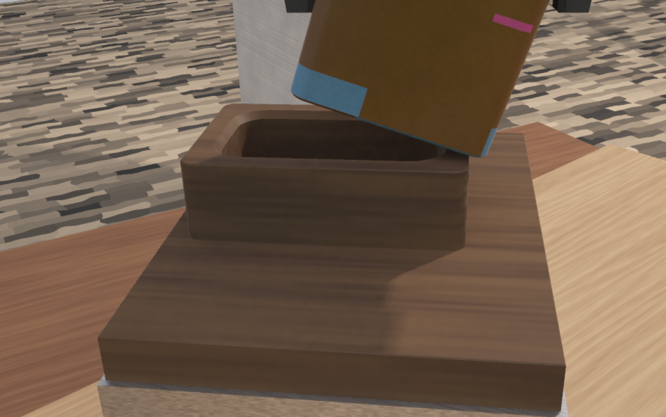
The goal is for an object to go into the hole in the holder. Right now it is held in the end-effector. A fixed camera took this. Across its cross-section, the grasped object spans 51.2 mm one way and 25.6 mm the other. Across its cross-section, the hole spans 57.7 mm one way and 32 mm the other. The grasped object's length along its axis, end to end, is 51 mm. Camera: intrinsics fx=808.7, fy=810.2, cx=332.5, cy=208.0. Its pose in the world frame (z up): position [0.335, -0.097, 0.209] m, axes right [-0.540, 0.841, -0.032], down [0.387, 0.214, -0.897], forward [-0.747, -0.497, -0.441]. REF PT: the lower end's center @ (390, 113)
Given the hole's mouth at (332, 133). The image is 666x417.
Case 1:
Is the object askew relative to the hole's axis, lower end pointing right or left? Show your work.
Lower end at (390, 113)
20 mm back along its center line: (415, 40)
If it were straight, that would be at (390, 36)
The difference has a component of 25.4 px right
At about 4.07 px/mm, that's 25.4 / 4.07 = 6.2 mm
Its top leans asin(6.2 / 20) = 18° that way, so its lower end points left
Answer: left

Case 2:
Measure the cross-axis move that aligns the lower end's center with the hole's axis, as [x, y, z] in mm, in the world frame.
[0.8, -17.4, 0.0]

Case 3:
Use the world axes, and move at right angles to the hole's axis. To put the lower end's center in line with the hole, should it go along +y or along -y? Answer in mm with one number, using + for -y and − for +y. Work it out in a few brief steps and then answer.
Move right ≈ -15.3 mm, along [-0.52, 0.85, 0.00]
Move farther from the camera ≈ 8.4 mm, along [-0.85, -0.52, 0.00]
y: -15.3 × 0.85 + 8.4 × -0.52 = -17.4 mm
Answer: 17.4

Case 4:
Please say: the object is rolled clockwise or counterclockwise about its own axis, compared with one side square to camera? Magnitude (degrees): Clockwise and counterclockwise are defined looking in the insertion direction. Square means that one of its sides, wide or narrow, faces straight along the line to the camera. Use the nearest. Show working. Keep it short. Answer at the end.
Across its lower end, its midline runs from (298, 83) to (482, 144)
Square to the camera, that would run from (299, 83) to (482, 145)
So it's rolled about 1° counterclockwise
Answer: 1° counterclockwise

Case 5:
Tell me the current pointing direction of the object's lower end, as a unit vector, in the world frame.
[0.17, -0.26, -0.95]

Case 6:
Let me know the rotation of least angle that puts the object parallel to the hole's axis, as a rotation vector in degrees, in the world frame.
[15, 10, 0]

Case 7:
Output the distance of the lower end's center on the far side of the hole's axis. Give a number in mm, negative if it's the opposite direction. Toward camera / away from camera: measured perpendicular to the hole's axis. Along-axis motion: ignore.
-8.4

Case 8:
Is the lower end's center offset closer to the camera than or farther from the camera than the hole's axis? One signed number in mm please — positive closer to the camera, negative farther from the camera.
8.4

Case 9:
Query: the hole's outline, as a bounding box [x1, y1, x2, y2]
[213, 111, 441, 159]

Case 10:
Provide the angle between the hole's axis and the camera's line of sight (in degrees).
69

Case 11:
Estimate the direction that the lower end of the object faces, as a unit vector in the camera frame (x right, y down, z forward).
[-0.28, 0.86, 0.43]

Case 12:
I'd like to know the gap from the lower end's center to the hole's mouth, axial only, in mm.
8.2

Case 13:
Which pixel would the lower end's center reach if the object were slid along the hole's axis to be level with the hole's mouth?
(390, 143)

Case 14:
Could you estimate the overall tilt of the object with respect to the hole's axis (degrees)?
18
